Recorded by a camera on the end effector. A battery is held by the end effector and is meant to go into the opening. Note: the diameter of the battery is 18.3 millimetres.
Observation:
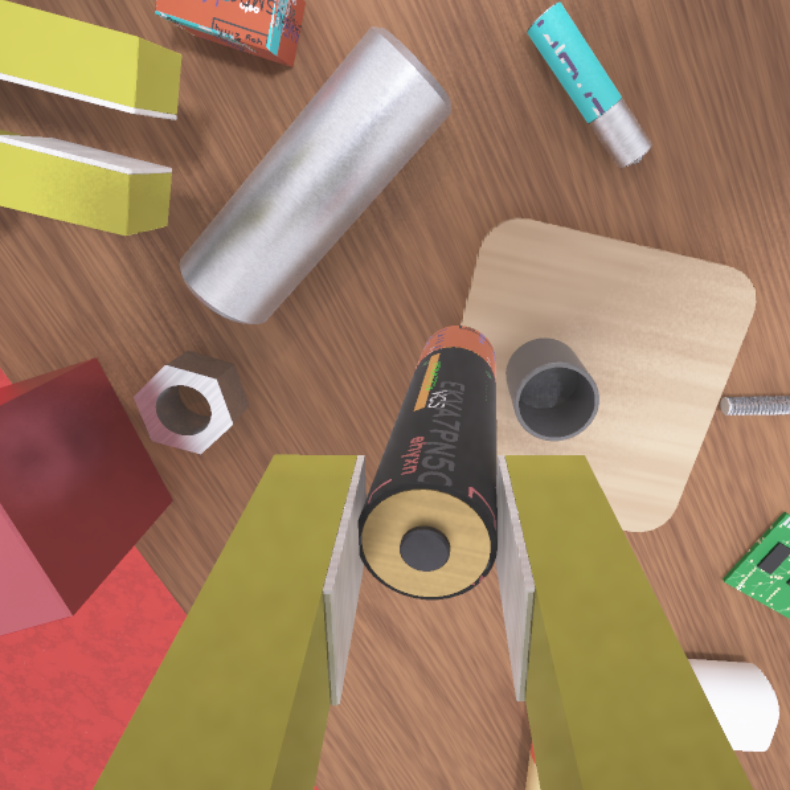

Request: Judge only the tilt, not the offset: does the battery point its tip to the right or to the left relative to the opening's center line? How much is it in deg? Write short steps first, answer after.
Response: Tip at (458, 360)
50 mm back along its center line: (437, 477)
If it were straight, that would be at (463, 469)
The difference has a component of 27.0 px to the left
At about 6.44 px/mm, that's 27.0 / 6.44 = 4.2 mm
Its tail end leans asin(4.2 / 50) = 5° that way, so its tip points to the right
=> Right, 5°
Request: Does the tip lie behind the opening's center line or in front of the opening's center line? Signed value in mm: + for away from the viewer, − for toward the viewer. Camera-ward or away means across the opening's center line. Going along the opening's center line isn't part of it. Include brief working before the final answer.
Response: Tip at (458, 360), opening at (556, 403)
Gap along the axis ≈ 8.9 mm
Pushed straight in, it lands at (458, 349)
Its miss has a component of 78.8 px toward the viewer
Scale that way ≈ 3.5 px/mm
Offset = 78.8 / 3.5 = 22.5 mm
=> -22.5
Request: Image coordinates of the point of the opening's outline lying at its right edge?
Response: (594, 392)
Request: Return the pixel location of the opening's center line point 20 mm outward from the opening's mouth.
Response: (573, 438)
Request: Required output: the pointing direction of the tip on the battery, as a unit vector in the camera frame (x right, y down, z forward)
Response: [0.07, -0.31, 0.95]
